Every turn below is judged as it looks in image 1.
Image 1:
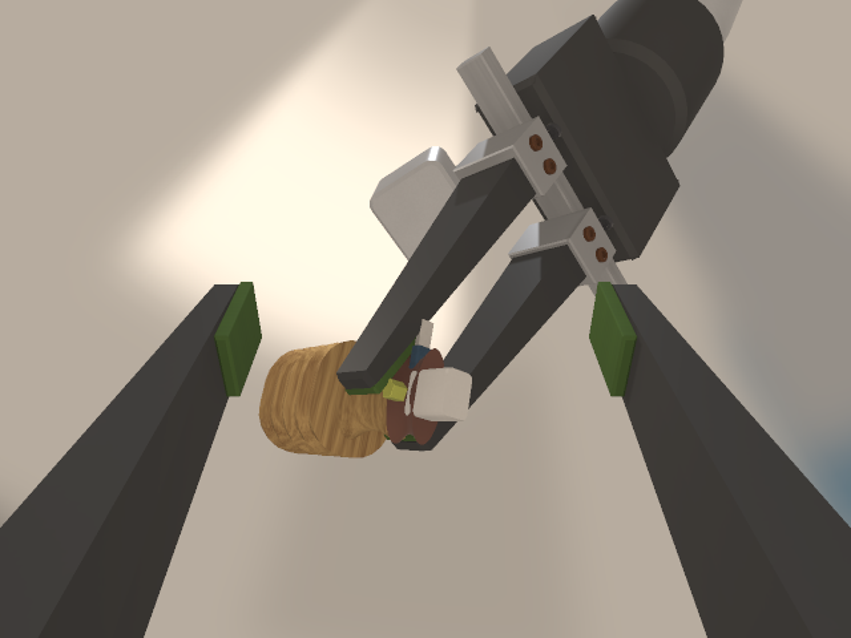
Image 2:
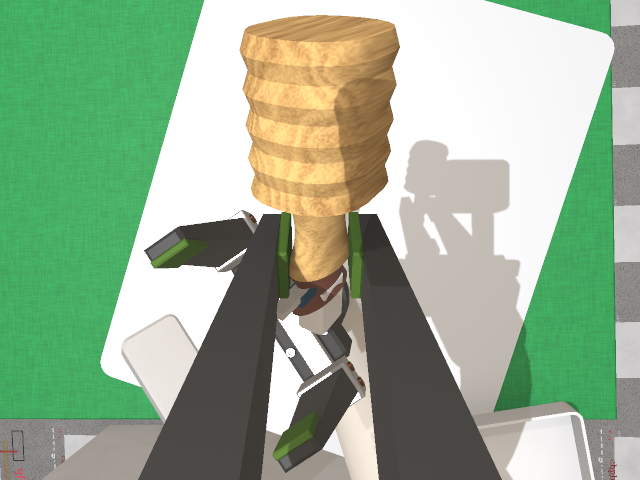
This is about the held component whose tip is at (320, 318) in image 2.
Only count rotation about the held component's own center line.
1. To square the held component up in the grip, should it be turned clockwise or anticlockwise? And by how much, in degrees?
Clockwise, 31°
